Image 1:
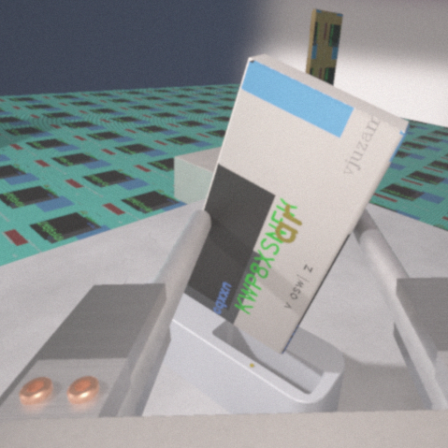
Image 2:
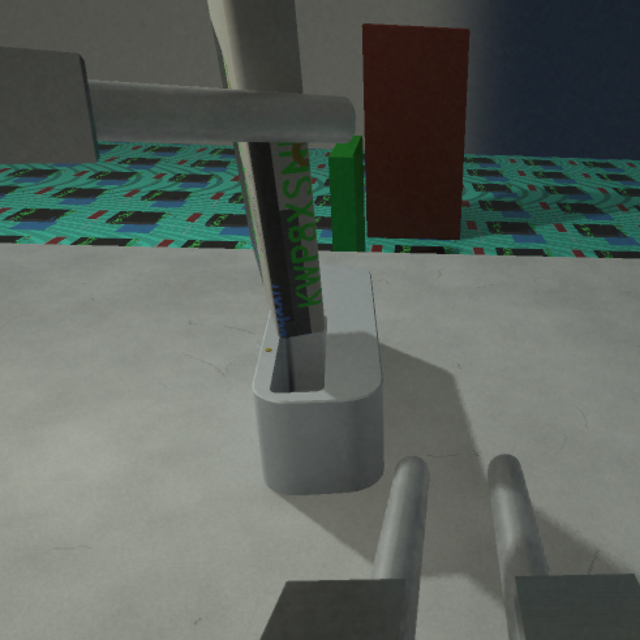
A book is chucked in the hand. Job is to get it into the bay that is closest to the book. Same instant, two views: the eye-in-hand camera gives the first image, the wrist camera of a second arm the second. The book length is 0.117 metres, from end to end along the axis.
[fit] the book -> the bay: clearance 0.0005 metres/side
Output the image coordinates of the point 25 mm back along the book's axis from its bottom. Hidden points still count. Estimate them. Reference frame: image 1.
[250, 276]
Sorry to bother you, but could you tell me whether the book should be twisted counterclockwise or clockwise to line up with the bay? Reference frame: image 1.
Clockwise
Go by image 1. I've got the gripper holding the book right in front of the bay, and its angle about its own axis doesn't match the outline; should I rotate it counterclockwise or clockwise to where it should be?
Rotate it 13° clockwise.
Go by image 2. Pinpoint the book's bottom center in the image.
[285, 282]
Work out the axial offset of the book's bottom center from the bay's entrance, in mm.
18.0
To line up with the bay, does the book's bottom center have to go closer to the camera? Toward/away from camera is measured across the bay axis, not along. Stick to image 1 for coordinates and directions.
Yes
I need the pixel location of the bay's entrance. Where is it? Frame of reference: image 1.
[265, 351]
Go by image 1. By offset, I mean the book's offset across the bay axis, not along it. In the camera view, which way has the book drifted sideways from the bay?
To the left
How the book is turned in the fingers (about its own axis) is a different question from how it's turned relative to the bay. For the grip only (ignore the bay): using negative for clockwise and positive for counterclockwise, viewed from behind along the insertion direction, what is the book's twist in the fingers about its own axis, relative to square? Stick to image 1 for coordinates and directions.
-24°
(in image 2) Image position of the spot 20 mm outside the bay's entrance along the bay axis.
[297, 293]
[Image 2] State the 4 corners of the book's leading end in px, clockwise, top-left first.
[252, 238], [288, 233], [323, 332], [282, 340]
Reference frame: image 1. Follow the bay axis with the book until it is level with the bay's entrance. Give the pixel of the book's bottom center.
[233, 341]
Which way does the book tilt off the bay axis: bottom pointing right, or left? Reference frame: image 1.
Left
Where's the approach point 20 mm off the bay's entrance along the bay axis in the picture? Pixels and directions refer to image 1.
[268, 318]
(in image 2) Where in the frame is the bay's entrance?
[301, 349]
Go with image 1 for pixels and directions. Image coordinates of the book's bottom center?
[235, 312]
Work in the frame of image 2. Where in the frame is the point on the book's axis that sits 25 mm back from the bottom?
[276, 219]
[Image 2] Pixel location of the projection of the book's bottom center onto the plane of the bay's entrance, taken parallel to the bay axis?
[289, 330]
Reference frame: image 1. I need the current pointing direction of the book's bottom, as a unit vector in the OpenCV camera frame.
[-0.33, 0.81, 0.48]
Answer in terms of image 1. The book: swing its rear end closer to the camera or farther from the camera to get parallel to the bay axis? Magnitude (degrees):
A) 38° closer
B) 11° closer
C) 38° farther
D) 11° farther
D
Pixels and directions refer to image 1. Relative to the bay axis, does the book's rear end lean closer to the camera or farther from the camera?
Closer
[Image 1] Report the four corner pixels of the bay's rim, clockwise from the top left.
[209, 332], [230, 316], [326, 372], [309, 396]
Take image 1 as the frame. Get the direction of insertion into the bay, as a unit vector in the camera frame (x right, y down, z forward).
[-0.09, 0.94, 0.33]
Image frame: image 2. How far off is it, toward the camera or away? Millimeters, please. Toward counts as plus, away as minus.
-16.5 mm
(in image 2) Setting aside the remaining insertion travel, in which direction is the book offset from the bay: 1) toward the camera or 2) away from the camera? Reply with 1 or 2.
2
